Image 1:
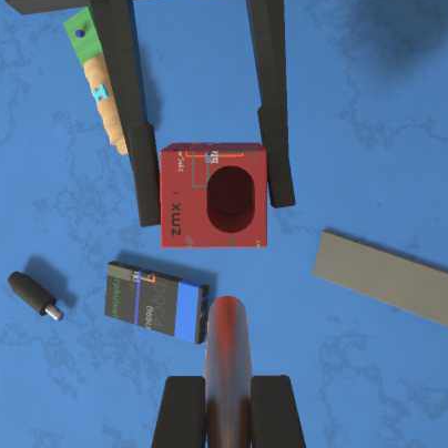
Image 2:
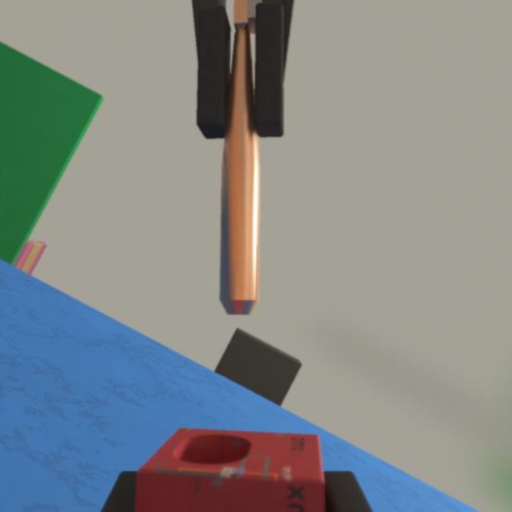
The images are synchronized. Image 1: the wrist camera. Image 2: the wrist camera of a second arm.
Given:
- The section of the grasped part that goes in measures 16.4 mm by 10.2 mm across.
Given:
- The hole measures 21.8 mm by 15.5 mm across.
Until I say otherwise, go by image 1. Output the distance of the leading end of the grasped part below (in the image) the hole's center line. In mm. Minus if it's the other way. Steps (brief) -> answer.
Leading end at (227, 320), hole at (230, 199)
Gap along the axis ≈ 27.2 mm
Pushed straight in, it lands at (227, 290)
Its miss has a component of 91.0 px toward the bottom of the picture
Scale that way ≈ 3.09 px/mm
Offset = 91.0 / 3.09 = 29.4 mm
=> 29.4

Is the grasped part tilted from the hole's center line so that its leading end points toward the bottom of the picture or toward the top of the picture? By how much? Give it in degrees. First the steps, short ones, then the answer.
Leading end at (227, 320)
50 mm back along its center line: (228, 413)
If it were straight, that would be at (228, 411)
The difference has a component of 1.5 px toward the bottom of the picture
At about 5.09 px/mm, that's 1.5 / 5.09 = 0.3 mm
Its back end leans asin(0.3 / 50) = 0° that way
=> 0°

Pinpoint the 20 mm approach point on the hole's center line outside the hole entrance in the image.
(231, 210)

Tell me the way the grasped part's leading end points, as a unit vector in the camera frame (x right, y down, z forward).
[0.00, -0.04, 1.00]

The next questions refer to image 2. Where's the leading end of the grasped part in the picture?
(239, 314)

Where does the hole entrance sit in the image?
(213, 447)

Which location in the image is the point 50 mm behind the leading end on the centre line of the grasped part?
(241, 138)

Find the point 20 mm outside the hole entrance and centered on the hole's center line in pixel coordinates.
(215, 352)

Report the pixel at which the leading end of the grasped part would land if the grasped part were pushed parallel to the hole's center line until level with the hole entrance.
(237, 416)

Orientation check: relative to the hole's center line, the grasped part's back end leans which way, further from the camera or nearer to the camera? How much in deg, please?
0°
